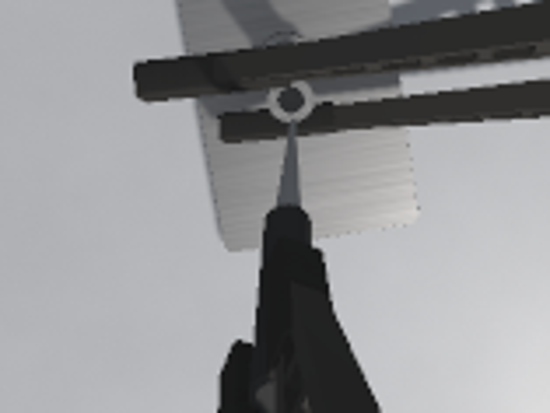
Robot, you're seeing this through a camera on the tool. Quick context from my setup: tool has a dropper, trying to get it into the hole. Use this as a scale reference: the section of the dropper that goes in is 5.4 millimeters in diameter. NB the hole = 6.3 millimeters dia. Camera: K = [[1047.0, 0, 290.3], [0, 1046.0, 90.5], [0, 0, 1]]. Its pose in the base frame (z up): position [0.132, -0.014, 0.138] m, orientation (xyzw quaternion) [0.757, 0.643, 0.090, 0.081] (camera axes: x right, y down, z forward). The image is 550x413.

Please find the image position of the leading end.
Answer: (293, 120)
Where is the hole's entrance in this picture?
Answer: (291, 100)
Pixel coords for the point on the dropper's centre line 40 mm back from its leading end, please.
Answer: (288, 211)
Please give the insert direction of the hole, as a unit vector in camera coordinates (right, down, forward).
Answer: [-0.03, -0.24, 0.97]
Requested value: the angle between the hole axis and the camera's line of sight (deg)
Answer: 14 deg
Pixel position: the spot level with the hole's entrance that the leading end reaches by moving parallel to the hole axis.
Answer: (290, 104)
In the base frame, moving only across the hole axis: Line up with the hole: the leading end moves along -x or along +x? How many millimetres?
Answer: -x, 1.1 mm
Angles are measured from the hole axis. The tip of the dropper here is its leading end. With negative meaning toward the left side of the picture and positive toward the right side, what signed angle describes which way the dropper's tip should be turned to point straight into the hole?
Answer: -3°
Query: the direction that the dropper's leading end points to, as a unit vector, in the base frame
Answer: [-0.15, 0.08, -0.99]
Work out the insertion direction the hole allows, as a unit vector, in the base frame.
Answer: [0.00, 0.00, -1.00]
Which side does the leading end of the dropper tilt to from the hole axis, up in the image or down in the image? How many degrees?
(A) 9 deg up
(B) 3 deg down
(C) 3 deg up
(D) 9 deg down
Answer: A
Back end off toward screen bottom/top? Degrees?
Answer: Toward screen bottom, 9°
